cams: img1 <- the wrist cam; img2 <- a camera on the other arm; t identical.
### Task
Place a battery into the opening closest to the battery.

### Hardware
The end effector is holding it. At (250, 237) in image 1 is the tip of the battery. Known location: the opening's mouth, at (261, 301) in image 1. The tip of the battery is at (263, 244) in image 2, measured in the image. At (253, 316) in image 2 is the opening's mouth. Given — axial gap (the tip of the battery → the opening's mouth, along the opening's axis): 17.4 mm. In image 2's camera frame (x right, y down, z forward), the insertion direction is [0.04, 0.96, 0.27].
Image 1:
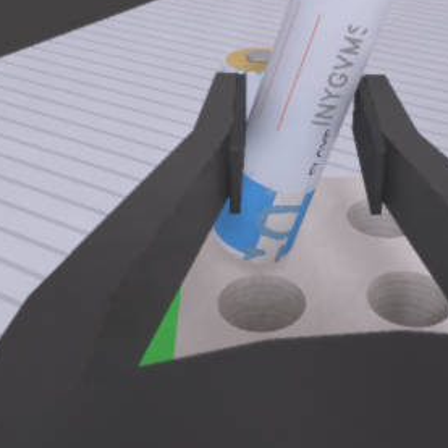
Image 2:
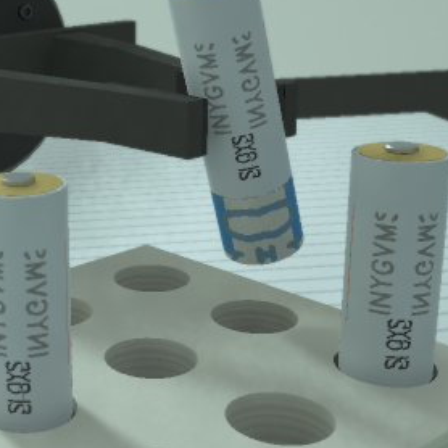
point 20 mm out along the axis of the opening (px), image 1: (262, 227)
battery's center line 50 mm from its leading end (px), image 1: (329, 29)
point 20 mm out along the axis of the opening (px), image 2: (256, 236)
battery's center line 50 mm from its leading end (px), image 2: (223, 47)
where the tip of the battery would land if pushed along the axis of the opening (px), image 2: (260, 313)
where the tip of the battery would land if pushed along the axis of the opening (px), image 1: (250, 302)
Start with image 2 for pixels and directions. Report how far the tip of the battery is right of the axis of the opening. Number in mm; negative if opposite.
1.6
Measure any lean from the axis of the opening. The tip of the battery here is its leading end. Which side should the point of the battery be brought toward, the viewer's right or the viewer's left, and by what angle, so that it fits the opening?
The viewer's left, 11°
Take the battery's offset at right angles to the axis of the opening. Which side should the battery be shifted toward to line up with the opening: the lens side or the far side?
the lens side
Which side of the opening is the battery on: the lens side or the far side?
the far side
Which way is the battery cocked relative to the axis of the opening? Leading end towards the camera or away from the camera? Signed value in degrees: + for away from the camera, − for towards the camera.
14
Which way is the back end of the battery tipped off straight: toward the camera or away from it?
The back end is tipped toward the camera.
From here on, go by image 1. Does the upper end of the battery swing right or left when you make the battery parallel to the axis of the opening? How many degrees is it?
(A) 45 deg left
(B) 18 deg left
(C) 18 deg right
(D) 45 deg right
B
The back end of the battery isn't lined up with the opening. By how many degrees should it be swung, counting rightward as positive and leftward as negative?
-18°
